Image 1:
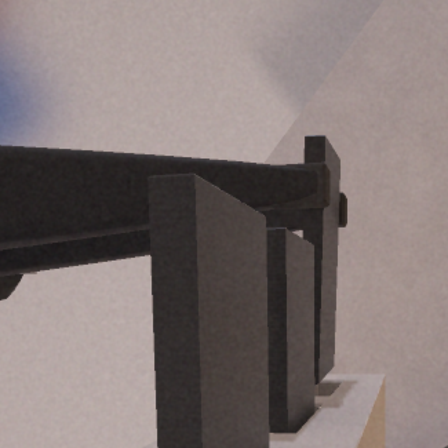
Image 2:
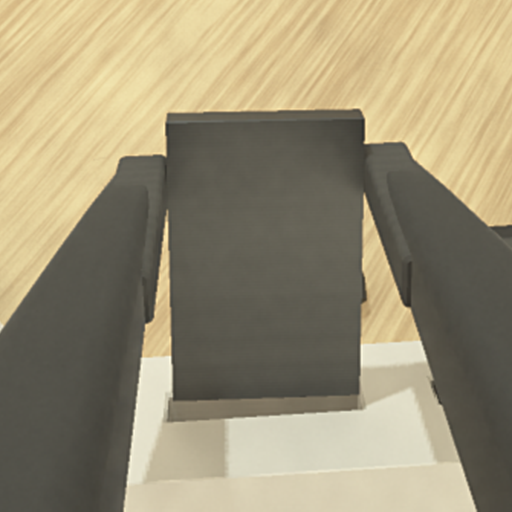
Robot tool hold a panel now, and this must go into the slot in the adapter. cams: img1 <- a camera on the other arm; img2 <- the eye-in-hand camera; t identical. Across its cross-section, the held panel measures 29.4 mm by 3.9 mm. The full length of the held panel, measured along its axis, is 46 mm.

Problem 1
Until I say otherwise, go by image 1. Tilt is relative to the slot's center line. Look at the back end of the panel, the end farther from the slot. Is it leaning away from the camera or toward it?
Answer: Toward it
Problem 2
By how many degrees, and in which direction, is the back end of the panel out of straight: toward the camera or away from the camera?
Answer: 2°, toward the camera
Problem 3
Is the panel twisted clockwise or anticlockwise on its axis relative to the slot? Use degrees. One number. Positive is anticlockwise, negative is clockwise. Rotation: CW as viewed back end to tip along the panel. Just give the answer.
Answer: 0
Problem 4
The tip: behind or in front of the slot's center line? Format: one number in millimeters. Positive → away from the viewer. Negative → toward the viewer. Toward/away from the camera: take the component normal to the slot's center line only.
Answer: 0
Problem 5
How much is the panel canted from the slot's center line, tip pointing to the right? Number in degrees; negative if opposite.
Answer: -2
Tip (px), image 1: (318, 374)
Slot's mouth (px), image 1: (322, 387)
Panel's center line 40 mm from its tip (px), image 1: (323, 180)
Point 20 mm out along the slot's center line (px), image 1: (322, 292)
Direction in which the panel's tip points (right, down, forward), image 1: [-0.01, 0.98, 0.19]
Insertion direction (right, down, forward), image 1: [0.02, 0.99, 0.15]
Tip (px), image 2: (266, 390)
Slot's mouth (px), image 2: (264, 400)
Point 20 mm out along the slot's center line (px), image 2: (259, 290)
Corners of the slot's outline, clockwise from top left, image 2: (168, 394), (357, 382), (362, 407), (166, 419)
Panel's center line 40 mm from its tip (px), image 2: (265, 154)
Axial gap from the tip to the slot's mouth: 3 mm
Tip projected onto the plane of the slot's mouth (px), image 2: (266, 405)
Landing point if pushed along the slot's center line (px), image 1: (318, 387)
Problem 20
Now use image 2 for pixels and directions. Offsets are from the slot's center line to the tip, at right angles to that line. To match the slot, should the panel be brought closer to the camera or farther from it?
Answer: Farther
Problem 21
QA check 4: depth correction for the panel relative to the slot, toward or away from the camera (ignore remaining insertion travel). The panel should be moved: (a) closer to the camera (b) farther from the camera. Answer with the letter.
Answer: b
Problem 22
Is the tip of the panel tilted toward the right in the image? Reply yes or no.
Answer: no
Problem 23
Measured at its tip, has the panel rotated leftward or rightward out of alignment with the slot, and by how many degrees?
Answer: Leftward, 2°
